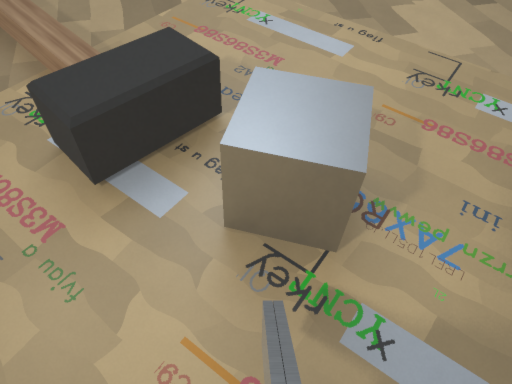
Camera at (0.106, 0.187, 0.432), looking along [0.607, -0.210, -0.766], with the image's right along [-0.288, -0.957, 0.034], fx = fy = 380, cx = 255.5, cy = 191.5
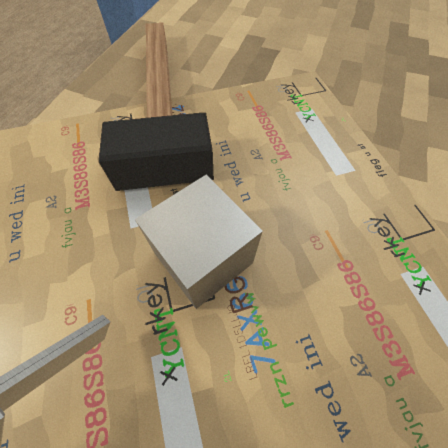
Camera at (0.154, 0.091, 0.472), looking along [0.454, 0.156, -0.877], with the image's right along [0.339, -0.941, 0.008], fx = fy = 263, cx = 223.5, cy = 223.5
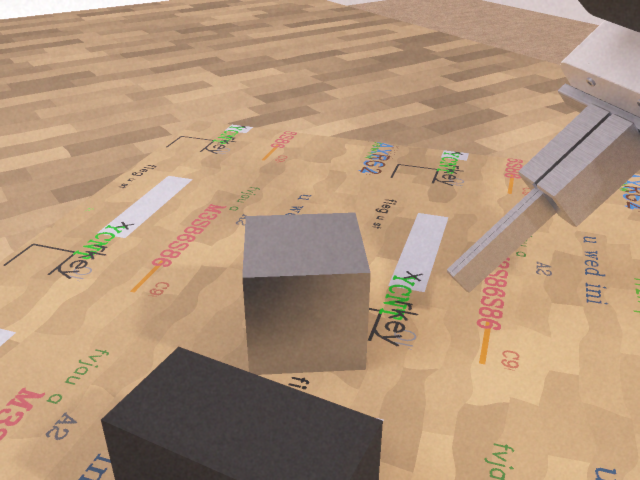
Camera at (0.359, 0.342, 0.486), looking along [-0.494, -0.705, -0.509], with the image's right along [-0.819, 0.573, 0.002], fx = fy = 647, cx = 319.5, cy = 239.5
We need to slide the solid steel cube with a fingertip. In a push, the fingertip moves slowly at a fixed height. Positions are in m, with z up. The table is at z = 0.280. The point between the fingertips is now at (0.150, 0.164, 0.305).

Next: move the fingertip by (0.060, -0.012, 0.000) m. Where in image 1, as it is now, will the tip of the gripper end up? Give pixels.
(253, 185)

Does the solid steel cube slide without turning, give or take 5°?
No
